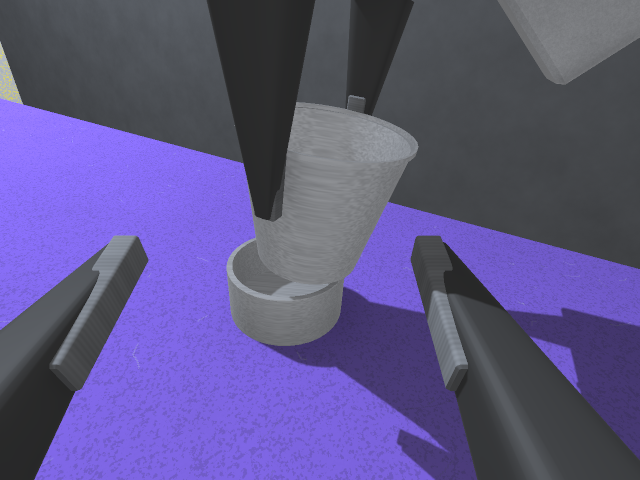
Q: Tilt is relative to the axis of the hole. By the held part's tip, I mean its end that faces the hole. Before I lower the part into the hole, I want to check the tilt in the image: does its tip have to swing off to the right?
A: Yes

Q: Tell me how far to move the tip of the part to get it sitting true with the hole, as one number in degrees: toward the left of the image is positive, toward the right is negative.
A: -5.3°

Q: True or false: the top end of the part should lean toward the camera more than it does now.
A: False

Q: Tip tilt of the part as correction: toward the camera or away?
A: As correction, the tip should be tilted 2.5° toward the camera.

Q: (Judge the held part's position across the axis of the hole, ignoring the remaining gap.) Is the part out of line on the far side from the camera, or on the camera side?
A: On the camera side, 4.7 mm.

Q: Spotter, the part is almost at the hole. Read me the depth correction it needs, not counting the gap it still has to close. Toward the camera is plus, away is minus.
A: -4.7 mm
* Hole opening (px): [286, 261]
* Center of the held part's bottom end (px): [307, 251]
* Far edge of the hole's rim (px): [288, 234]
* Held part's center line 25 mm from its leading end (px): [314, 209]
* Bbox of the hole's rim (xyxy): [232, 234, 339, 296]
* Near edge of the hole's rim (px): [284, 296]
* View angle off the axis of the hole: 55.1°
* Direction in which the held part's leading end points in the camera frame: [-0.15, 0.82, 0.55]

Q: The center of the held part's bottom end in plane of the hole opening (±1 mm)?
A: No
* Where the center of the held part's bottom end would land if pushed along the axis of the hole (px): [307, 267]
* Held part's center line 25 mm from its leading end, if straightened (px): [309, 208]
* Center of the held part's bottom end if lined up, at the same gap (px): [287, 246]
